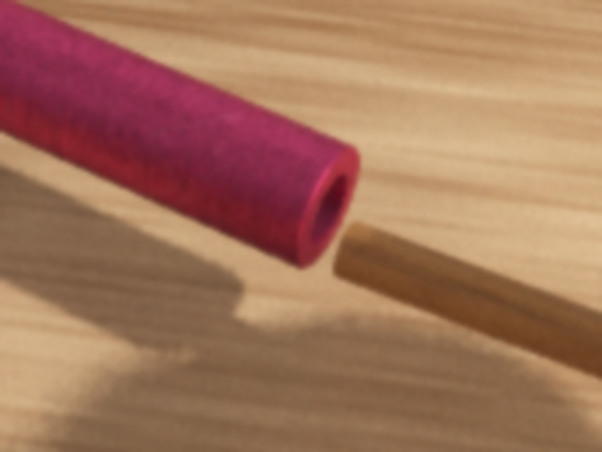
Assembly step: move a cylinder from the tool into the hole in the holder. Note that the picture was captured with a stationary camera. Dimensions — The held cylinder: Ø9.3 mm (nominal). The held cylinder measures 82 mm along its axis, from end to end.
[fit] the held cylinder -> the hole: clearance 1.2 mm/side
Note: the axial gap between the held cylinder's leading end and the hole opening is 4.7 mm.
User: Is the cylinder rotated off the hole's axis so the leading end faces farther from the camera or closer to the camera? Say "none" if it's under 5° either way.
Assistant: none
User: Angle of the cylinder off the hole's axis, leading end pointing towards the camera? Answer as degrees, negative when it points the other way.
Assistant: -1
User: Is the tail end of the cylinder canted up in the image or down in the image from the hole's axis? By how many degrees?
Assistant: 3° up
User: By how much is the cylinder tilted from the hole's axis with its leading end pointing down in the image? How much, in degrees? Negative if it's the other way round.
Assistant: +3
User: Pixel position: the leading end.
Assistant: (346, 249)
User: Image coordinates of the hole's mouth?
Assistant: (329, 209)
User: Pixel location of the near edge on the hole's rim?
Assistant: (320, 204)
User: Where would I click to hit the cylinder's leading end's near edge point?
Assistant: (338, 245)
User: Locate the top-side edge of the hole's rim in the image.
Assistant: (345, 173)
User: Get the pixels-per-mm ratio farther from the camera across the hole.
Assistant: 1.8
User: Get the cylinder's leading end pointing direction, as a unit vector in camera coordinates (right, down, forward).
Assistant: [-0.88, -0.34, 0.33]
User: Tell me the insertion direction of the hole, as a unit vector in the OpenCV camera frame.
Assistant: [-0.87, -0.39, 0.31]
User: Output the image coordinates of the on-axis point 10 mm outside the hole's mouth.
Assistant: (388, 235)
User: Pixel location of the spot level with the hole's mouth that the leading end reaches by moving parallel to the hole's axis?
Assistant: (318, 236)
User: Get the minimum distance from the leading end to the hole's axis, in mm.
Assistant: 4.6
